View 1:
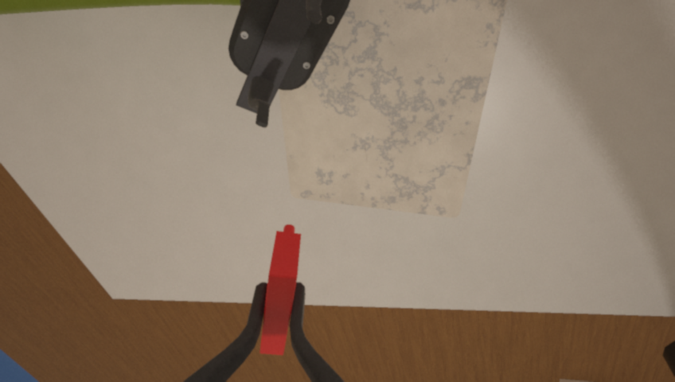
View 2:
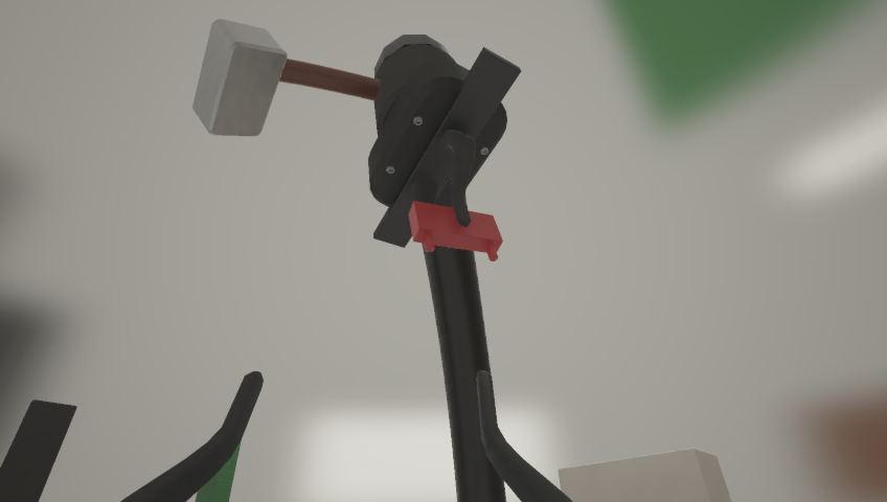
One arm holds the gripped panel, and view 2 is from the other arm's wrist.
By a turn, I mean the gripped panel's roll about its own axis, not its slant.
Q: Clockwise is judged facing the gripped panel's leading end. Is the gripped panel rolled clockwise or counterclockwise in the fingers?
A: counterclockwise
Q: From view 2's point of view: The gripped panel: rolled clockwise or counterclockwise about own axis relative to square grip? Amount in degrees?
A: counterclockwise, 10.5 degrees
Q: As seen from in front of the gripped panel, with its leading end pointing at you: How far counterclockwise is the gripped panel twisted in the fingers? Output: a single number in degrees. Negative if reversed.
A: +10.5
